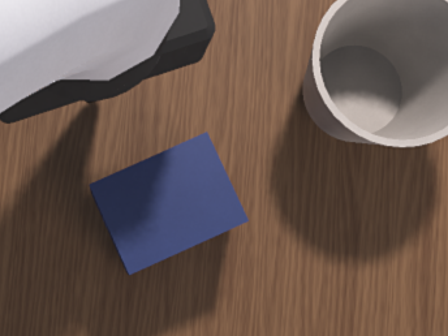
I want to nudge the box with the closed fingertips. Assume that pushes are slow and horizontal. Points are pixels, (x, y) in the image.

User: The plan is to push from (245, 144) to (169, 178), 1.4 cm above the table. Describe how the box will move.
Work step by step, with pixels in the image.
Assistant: In the image, it goes mostly left.
The center of mass is at (164, 206).
The push's line passes above the center of mass.
Pushing left, above the center of mass, turns it counterclockwise.
Answer: It slides, and turns counterclockwise by about 10° (seen from above).
